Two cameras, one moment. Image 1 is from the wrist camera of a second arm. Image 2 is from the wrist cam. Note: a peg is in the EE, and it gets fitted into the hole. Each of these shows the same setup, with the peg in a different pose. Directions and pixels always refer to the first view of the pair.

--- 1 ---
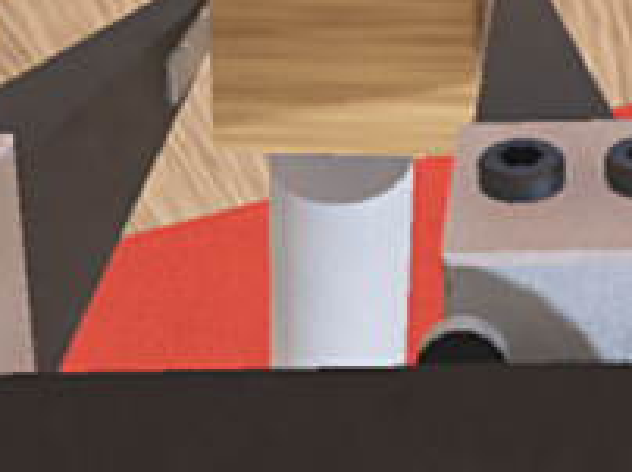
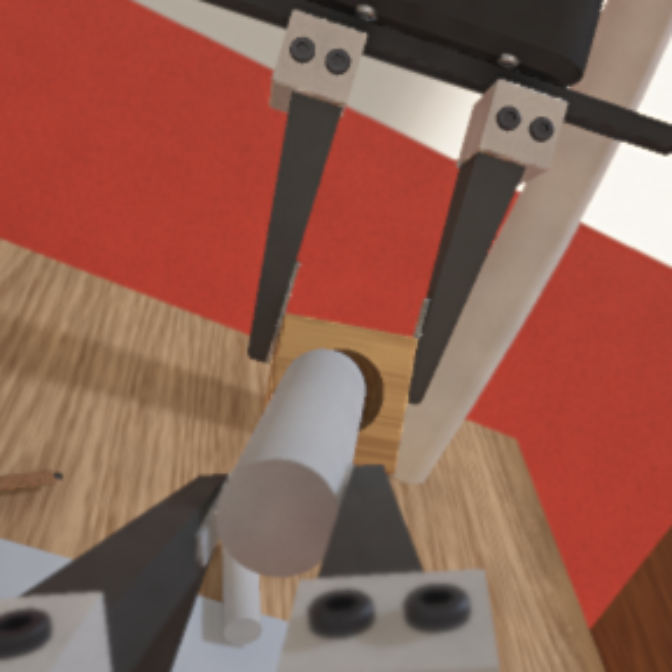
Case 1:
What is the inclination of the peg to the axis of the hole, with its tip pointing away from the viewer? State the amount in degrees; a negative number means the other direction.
-21

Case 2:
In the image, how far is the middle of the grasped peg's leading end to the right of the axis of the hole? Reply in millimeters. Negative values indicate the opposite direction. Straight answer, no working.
-4.1

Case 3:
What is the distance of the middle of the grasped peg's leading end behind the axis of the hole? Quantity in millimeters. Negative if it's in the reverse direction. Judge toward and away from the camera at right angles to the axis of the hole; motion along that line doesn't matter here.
1.6

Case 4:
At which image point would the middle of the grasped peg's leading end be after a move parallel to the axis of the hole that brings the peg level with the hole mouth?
[340, 106]

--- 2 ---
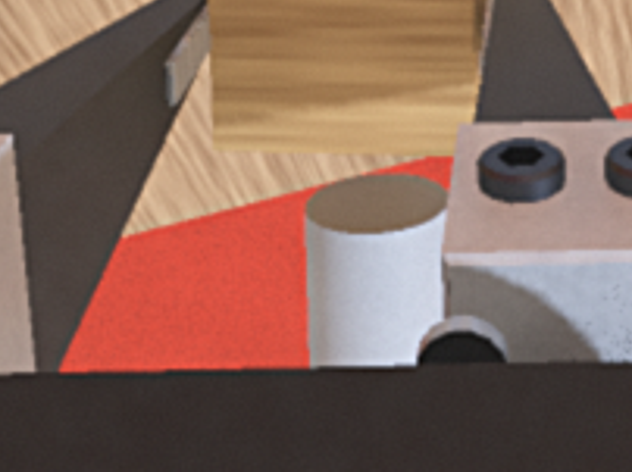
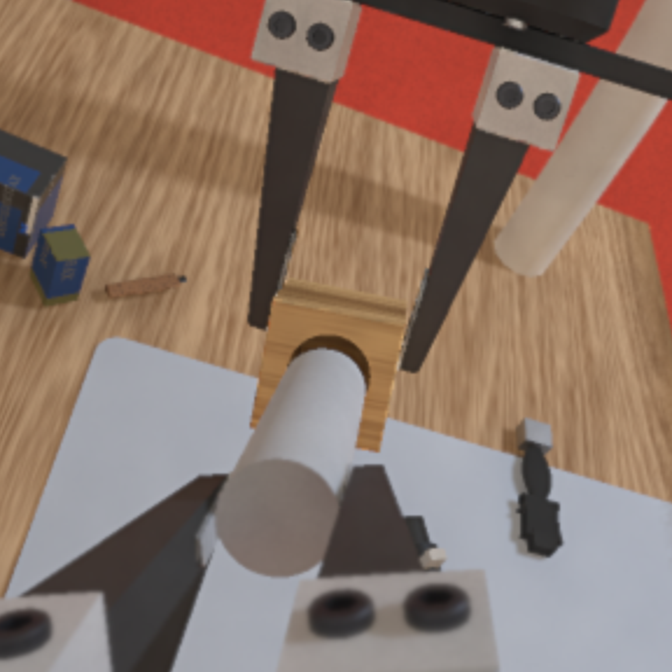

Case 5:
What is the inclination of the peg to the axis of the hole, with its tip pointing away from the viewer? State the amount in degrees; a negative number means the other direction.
0

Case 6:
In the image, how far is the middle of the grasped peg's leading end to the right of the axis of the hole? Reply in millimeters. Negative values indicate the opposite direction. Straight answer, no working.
0.0

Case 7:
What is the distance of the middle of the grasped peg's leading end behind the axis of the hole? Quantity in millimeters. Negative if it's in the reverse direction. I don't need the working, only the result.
0.0

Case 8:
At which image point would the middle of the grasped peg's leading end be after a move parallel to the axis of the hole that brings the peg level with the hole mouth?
[375, 108]

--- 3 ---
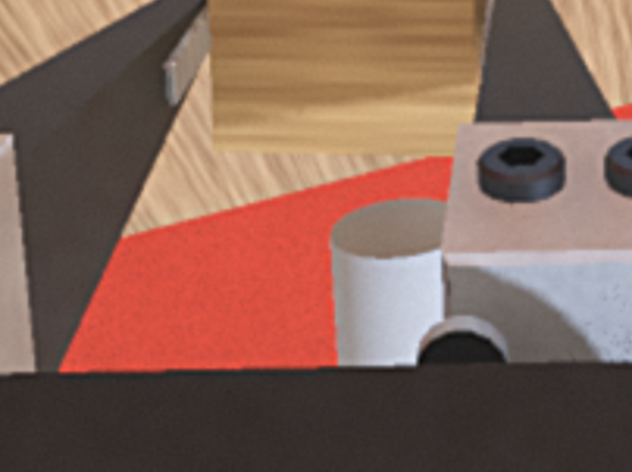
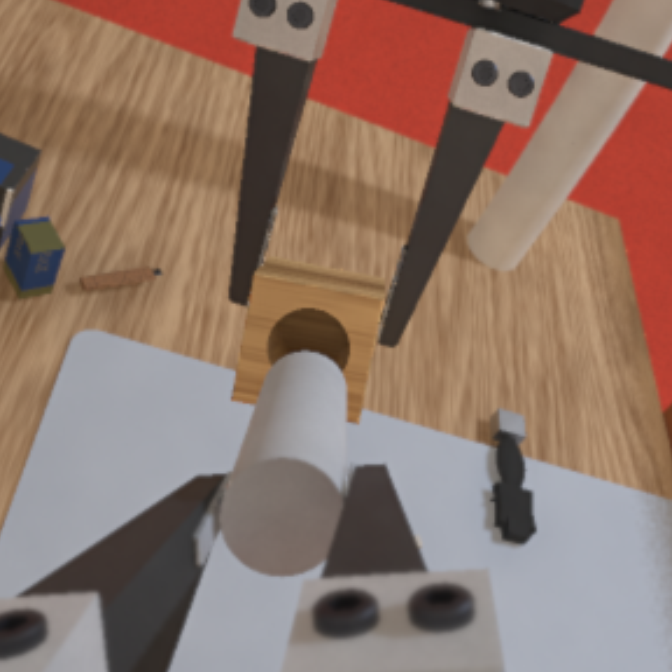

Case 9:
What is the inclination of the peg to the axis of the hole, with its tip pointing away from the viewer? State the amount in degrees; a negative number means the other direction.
1

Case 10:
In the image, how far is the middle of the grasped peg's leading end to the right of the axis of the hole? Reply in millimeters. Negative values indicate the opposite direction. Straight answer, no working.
2.6

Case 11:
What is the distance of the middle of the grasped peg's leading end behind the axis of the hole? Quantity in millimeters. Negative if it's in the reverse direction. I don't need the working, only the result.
4.6

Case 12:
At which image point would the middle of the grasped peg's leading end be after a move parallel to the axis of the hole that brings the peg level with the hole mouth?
[396, 94]

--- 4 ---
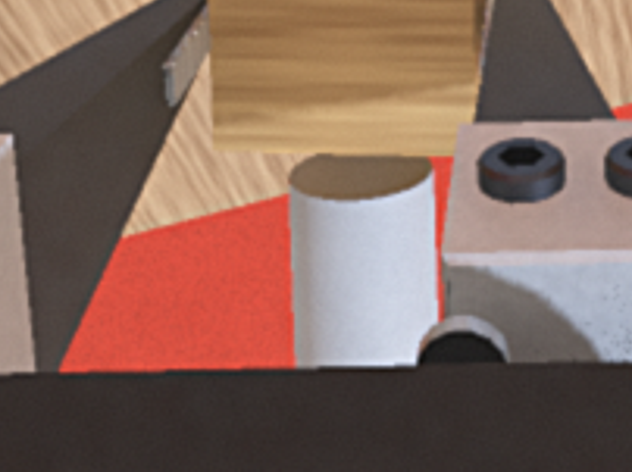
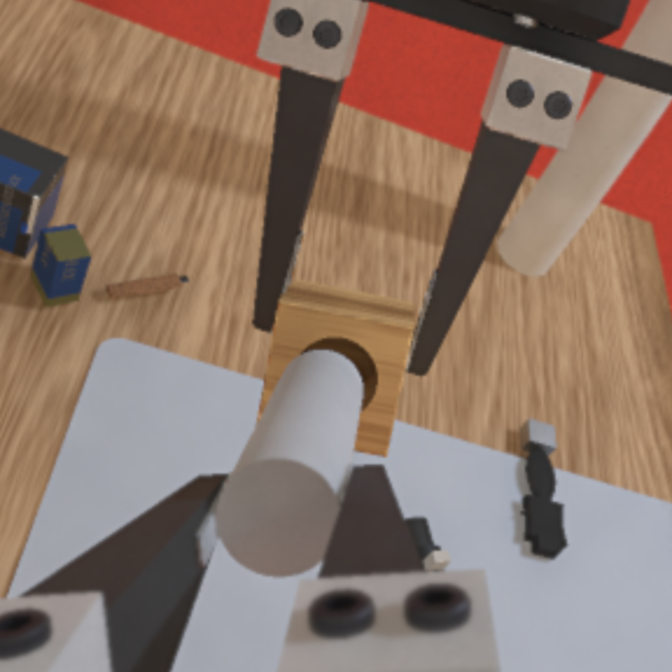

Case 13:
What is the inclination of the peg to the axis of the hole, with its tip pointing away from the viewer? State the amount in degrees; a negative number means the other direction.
0

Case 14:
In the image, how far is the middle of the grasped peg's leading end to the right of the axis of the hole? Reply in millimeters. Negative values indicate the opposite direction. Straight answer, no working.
-1.8

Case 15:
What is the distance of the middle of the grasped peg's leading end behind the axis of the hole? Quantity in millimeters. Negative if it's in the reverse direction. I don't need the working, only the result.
1.2

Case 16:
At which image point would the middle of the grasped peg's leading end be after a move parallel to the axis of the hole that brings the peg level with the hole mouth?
[359, 106]
